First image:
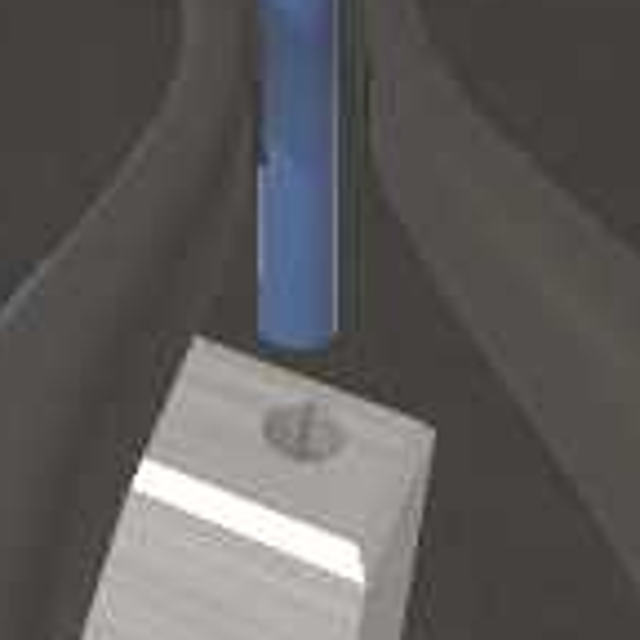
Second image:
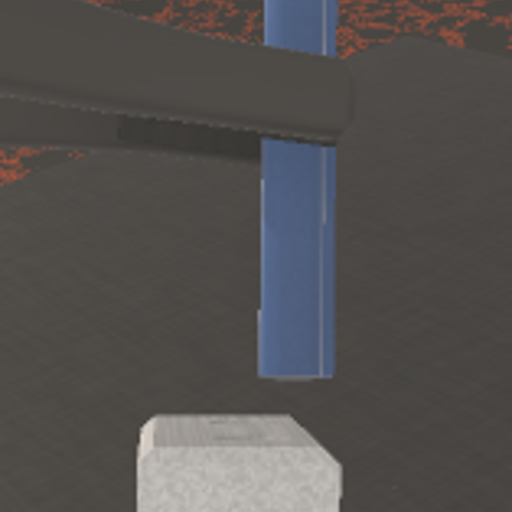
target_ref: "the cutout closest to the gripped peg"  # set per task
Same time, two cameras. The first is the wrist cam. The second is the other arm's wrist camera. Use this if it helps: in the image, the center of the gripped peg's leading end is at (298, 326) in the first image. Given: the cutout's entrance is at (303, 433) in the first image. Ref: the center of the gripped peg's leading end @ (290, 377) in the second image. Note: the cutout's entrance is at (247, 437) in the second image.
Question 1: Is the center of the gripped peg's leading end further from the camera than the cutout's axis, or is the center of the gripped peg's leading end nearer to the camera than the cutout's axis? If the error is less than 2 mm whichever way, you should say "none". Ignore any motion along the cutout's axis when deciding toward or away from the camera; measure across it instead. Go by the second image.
Further

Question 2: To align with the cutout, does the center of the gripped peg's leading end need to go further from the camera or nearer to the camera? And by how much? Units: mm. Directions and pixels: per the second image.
Nearer, 3.7 mm

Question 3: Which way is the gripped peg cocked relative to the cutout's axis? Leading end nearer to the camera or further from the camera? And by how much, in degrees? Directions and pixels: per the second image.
Nearer, 8 degrees

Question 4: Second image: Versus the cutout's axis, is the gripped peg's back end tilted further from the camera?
Yes

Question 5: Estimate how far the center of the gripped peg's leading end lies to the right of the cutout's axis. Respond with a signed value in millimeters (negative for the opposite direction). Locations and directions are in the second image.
+4.7
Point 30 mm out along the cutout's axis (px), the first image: (349, 130)
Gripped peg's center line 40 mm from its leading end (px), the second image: (294, 27)
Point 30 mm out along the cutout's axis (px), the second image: (249, 162)
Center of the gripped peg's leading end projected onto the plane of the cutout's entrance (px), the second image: (290, 434)
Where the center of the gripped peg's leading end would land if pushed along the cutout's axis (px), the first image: (289, 387)

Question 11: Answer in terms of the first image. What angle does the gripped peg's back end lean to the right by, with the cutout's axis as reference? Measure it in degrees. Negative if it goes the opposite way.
-8

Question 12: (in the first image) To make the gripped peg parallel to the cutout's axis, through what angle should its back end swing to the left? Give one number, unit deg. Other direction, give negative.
-8

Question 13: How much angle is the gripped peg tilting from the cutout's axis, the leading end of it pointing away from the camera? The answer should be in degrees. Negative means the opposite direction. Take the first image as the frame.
-3

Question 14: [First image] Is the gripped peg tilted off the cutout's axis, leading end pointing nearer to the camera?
Yes
